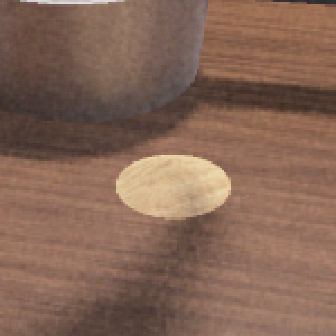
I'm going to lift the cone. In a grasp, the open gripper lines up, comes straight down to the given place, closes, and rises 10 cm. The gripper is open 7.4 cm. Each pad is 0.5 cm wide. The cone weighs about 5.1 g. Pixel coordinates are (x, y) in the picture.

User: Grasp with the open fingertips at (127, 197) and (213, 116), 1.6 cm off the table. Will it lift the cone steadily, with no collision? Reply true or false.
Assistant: false
